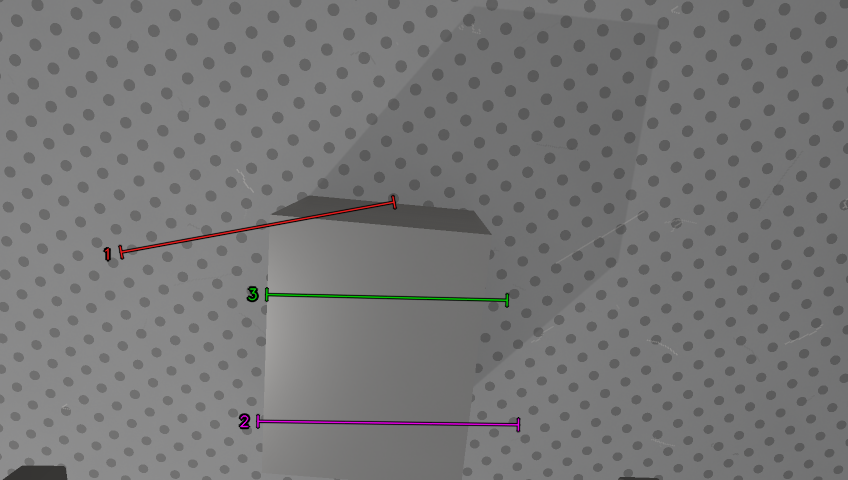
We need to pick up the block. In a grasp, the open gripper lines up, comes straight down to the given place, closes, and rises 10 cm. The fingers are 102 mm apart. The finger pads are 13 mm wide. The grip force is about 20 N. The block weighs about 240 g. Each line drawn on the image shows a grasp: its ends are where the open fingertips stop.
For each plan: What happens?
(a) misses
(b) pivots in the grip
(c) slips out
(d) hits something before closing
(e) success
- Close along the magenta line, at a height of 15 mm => e
